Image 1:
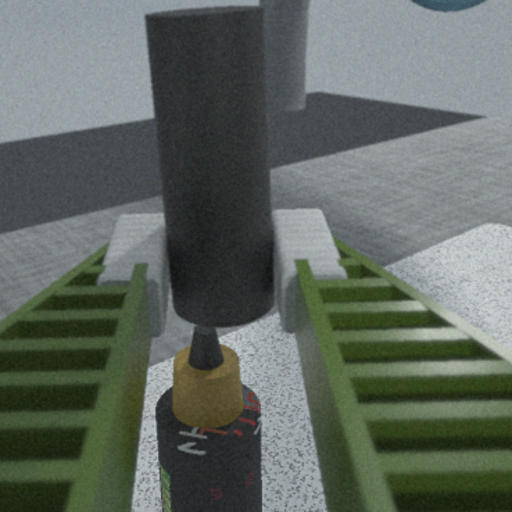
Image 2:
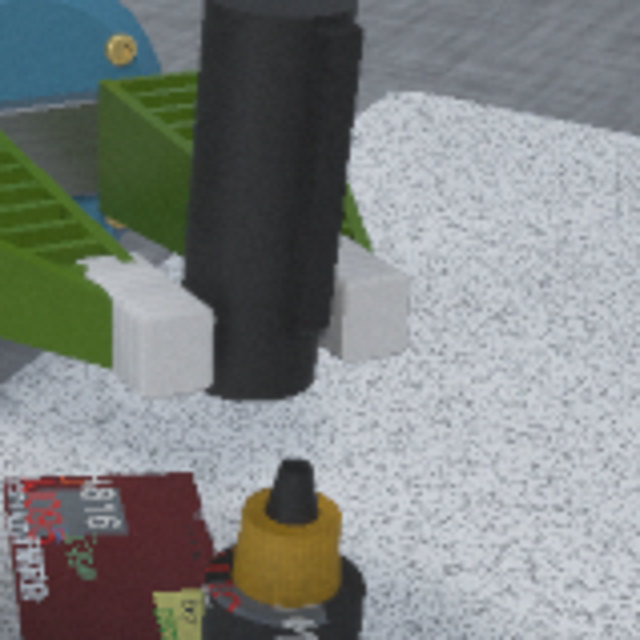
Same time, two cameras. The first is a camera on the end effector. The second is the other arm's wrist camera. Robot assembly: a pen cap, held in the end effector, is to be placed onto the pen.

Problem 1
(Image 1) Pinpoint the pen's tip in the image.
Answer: [204, 328]
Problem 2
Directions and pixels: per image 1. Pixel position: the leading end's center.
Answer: [223, 301]
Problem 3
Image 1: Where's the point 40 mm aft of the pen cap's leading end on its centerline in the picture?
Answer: [207, 65]
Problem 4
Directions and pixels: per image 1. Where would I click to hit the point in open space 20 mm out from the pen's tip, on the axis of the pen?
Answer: [200, 229]
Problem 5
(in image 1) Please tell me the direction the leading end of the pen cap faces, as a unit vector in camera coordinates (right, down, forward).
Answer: [0.07, 0.94, 0.32]
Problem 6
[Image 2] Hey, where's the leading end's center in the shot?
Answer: [245, 372]
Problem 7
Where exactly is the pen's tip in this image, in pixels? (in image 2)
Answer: [296, 466]
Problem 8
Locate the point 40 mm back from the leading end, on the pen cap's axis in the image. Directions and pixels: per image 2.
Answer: [274, 64]
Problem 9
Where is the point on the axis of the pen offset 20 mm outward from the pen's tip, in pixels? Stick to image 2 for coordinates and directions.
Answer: [309, 324]
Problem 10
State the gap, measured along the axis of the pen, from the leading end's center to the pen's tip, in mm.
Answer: 9.9 mm
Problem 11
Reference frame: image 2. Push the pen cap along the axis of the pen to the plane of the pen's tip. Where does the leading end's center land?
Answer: [240, 440]
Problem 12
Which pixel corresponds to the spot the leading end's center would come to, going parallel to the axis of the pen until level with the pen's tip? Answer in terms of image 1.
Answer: [225, 352]
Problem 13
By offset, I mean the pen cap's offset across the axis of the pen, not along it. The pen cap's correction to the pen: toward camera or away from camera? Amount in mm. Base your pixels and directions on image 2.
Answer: Toward camera, 5.4 mm.
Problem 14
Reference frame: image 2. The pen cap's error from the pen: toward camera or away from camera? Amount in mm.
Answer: Away from camera, 5.4 mm.
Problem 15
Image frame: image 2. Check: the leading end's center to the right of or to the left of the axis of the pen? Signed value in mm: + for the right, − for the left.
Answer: -7.3
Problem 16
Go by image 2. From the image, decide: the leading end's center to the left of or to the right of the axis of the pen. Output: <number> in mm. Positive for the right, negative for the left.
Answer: -7.3
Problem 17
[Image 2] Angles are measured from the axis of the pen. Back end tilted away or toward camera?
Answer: away
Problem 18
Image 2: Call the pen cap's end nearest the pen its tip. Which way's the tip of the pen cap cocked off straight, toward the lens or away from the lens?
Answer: Toward
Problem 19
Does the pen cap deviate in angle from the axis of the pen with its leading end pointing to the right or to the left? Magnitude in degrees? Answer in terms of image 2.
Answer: Left, 1°
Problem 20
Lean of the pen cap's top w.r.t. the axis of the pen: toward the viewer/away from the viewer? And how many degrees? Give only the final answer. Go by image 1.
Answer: Toward, 1°
